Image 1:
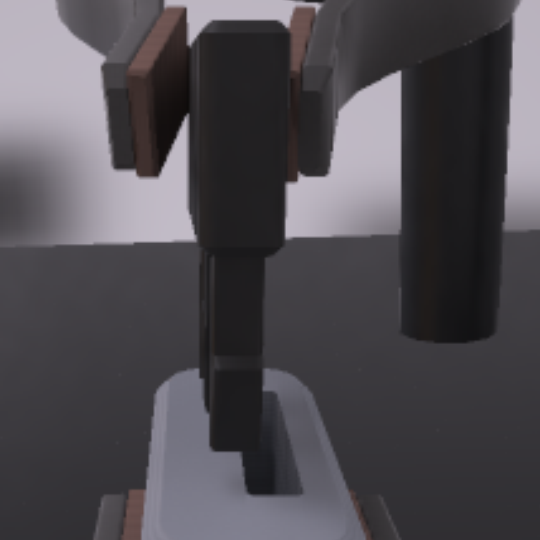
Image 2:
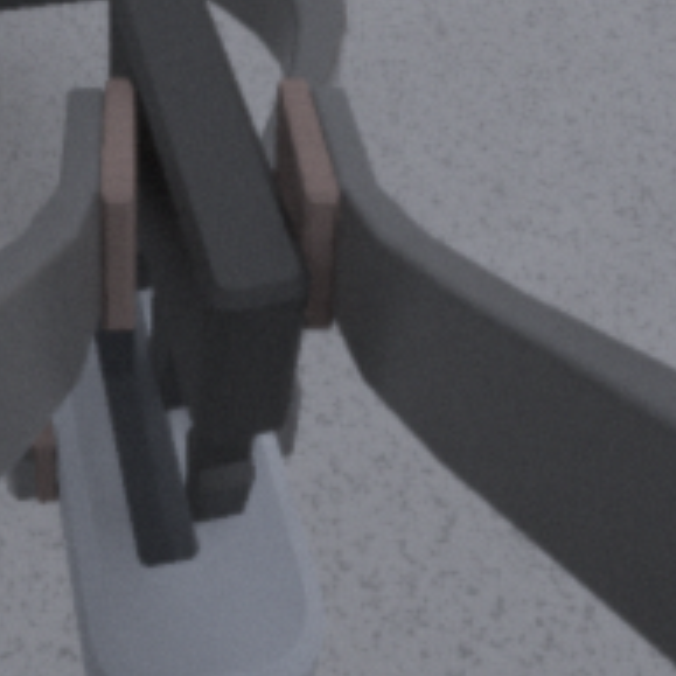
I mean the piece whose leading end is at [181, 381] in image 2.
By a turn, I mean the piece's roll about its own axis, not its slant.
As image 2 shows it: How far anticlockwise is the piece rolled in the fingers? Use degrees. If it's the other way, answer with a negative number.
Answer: 13

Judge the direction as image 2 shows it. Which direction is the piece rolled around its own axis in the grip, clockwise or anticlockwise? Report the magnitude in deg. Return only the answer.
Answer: 13° anticlockwise

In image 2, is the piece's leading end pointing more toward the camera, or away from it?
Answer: away

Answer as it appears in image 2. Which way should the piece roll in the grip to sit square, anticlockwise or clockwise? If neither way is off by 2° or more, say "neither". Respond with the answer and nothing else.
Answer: clockwise

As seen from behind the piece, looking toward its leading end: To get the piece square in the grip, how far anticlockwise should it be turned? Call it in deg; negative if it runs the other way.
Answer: -13
